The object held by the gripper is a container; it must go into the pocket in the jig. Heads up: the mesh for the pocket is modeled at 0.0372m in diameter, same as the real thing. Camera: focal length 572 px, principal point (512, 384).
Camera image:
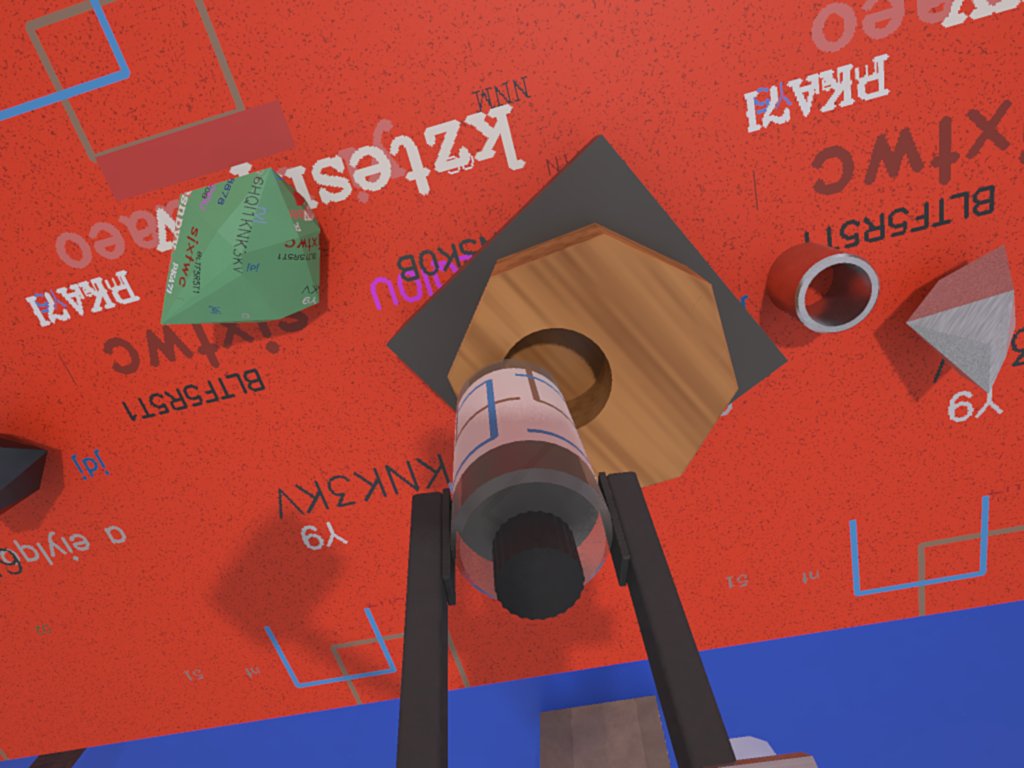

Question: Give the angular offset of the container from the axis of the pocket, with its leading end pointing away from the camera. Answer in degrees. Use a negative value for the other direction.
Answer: +0.3

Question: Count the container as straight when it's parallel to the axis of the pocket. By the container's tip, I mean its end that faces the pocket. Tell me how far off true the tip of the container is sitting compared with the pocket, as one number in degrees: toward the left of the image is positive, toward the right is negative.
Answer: 6.6°

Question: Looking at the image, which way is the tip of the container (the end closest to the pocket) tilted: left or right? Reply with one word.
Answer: left

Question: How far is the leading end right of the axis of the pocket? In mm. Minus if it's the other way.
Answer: -14.6

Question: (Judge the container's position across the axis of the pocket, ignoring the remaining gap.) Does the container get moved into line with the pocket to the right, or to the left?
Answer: right

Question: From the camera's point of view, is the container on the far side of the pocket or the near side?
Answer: The far side

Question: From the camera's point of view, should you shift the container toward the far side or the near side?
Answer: The near side
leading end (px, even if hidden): (509, 407)
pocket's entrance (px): (555, 382)
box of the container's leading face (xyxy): [462, 362, 556, 448]
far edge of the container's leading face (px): (509, 448)
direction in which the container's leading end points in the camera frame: [-0.07, -0.37, 0.93]
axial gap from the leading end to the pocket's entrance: 1.9 mm
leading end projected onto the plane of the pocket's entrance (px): (510, 404)
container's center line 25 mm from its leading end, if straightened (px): (505, 442)
